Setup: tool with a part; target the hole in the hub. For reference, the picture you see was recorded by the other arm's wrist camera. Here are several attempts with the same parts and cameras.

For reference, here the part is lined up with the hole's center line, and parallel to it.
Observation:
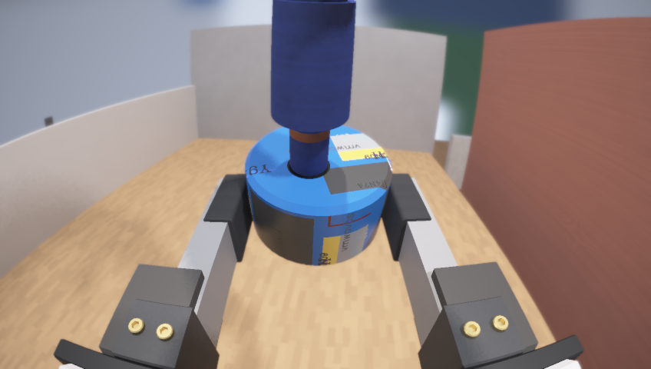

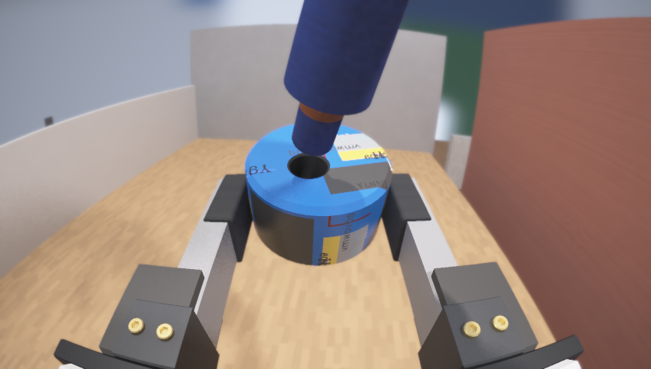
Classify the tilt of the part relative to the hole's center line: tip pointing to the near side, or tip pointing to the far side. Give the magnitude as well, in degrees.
10 degrees to the far side

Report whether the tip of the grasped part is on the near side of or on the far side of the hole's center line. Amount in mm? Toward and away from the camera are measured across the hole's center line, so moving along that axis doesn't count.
4.0 mm to the near side

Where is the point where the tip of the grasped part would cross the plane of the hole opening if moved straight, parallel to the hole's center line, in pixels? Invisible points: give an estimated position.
(311, 172)

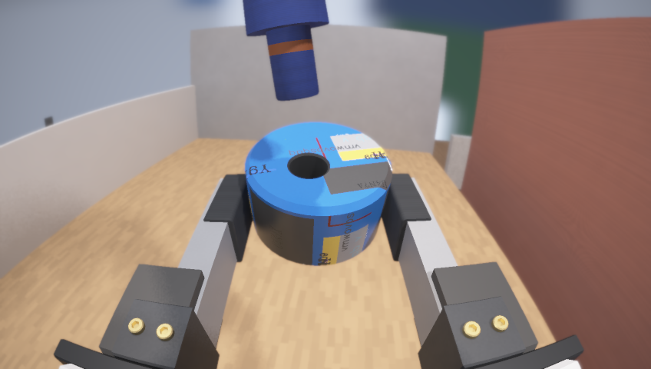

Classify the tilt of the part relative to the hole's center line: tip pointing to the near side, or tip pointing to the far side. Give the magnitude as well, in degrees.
16 degrees to the near side

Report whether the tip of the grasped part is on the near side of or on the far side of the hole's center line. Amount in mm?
0.5 mm to the far side

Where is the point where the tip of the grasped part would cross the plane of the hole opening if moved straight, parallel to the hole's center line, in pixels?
(297, 164)

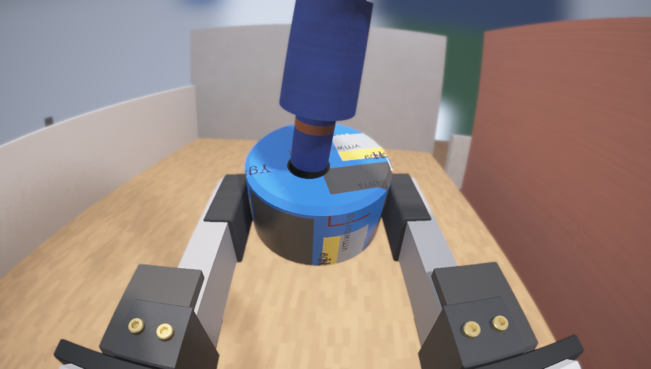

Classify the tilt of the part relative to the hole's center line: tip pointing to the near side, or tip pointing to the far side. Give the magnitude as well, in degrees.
7 degrees to the near side

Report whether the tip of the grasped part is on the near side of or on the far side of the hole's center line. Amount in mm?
0.1 mm to the near side

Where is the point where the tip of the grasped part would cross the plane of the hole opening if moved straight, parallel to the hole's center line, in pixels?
(309, 165)
